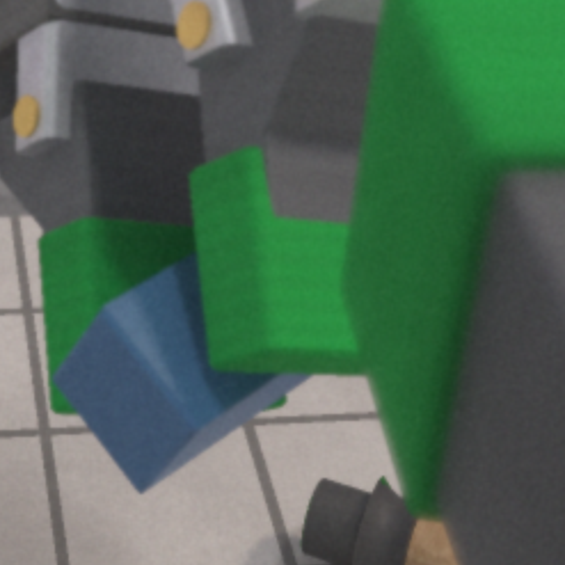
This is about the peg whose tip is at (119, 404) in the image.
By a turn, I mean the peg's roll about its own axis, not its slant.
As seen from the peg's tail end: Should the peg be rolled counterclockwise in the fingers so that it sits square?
Yes
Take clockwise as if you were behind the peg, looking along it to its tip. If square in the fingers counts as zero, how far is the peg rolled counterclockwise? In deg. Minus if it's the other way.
-21
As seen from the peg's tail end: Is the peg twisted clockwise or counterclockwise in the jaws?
Clockwise
